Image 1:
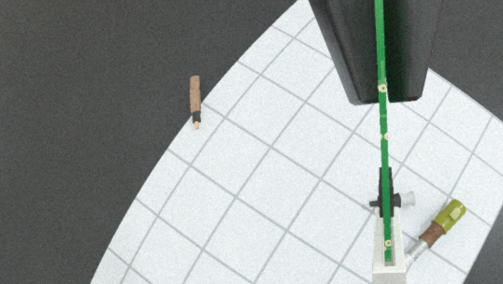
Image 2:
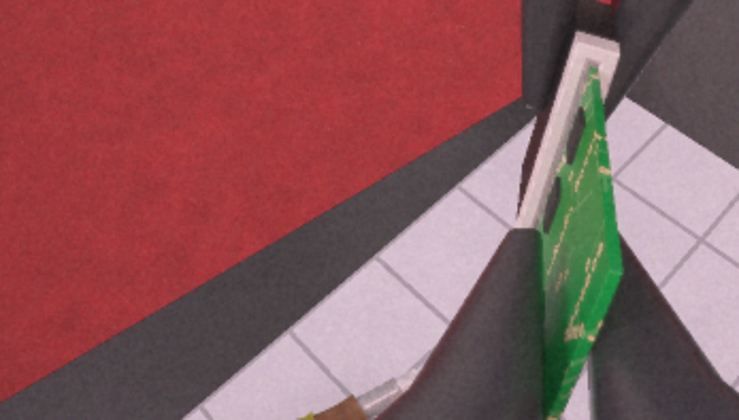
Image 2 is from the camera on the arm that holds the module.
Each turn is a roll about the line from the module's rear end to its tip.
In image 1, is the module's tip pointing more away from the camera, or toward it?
Away

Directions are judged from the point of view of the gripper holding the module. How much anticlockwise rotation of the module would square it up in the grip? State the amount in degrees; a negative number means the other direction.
18
